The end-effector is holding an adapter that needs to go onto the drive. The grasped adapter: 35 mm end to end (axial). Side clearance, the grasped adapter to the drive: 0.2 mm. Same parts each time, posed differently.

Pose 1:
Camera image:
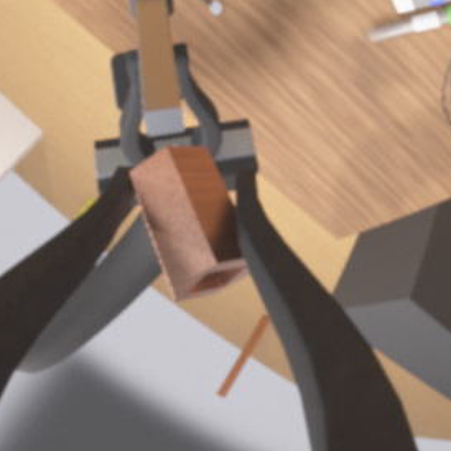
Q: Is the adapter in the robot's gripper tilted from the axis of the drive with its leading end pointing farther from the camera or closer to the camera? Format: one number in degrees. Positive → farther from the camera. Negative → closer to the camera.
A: 0
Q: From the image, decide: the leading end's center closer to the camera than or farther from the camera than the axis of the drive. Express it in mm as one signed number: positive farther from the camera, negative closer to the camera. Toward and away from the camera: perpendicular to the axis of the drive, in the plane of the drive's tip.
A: -4.5
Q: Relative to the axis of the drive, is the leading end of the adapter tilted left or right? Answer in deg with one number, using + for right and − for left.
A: -12
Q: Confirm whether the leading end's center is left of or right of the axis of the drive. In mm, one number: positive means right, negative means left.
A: -0.2

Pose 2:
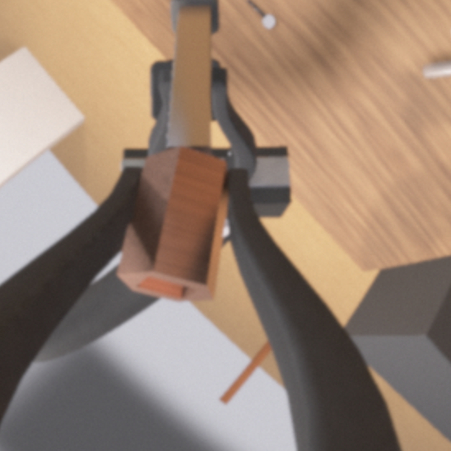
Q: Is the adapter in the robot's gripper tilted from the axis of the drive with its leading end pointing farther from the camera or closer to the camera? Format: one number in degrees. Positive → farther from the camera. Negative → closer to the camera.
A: -1
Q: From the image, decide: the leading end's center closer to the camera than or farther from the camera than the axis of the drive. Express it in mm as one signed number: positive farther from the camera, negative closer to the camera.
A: 0.0
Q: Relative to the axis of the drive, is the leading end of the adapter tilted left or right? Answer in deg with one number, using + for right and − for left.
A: 8
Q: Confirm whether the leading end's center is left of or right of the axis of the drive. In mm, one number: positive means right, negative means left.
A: 0.0

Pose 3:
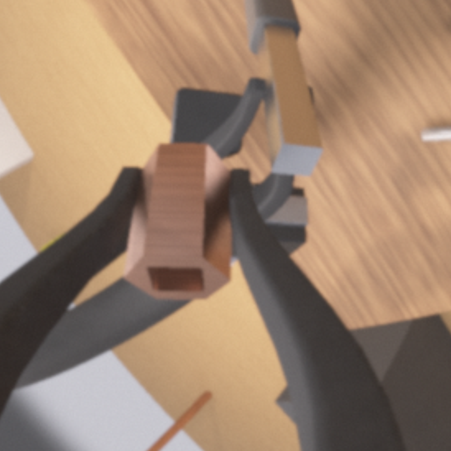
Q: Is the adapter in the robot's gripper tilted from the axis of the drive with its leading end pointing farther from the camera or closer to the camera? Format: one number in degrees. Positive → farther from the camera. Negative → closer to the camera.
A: 1
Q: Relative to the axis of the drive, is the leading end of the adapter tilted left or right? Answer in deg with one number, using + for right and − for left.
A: 1
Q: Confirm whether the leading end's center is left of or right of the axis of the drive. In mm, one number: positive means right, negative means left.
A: -32.6

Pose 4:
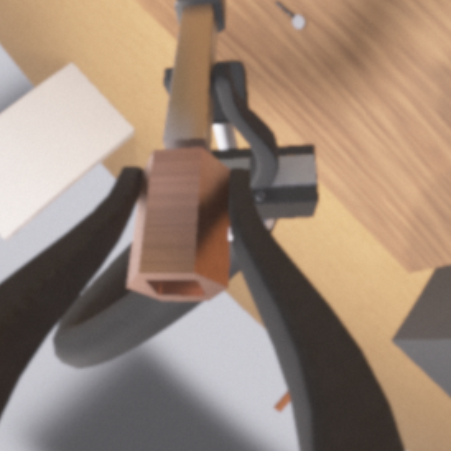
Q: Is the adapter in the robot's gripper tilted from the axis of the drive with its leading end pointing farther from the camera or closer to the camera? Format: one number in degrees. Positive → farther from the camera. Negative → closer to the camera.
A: 0
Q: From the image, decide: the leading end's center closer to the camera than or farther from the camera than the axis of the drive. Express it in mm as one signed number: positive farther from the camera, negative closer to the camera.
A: 0.1
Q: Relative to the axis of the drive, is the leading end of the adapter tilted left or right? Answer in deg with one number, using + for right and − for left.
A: 0
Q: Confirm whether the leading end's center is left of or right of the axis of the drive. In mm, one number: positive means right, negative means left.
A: 0.0

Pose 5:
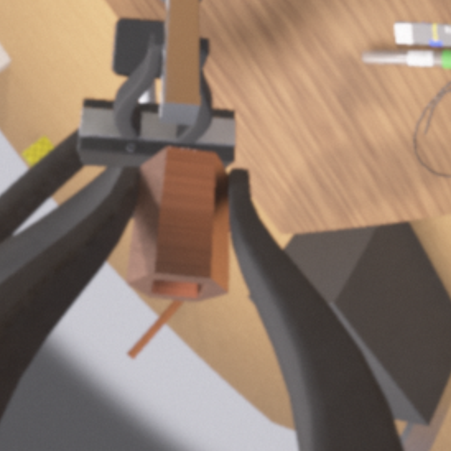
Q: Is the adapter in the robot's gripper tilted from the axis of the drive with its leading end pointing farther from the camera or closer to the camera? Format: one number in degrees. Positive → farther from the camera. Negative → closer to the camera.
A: 6
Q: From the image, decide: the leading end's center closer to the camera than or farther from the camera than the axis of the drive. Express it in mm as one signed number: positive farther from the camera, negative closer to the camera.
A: -12.2
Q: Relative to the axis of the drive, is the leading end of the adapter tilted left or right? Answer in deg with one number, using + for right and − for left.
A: 4
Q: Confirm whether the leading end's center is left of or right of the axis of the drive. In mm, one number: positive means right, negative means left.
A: 2.4
